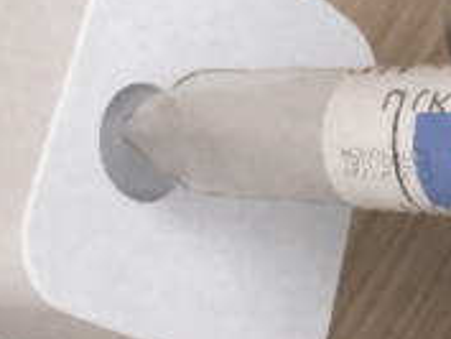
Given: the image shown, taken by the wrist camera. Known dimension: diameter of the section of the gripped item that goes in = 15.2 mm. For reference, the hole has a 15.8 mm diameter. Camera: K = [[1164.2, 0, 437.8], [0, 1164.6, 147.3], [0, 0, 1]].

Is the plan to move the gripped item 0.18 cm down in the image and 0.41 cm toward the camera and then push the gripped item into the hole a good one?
Not yet. That move goes the wrong way. Swing the gripped item's tail end 4° up in the image and 4° away from the camera, pivoting on its tip. Move the gripped item 0.18 cm down in the image and 0.41 cm away from the camera. Then push it straight in.
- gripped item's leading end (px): x=131, y=129
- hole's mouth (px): x=145, y=142
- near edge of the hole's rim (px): x=99, y=146
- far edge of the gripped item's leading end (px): x=143, y=128
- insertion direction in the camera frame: [-0.85, 0.05, 0.53]
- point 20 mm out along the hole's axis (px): x=262, y=133
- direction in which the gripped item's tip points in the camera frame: [-0.81, -0.03, 0.58]
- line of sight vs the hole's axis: 44°
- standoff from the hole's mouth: 0.20 cm
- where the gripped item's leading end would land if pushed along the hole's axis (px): x=121, y=130
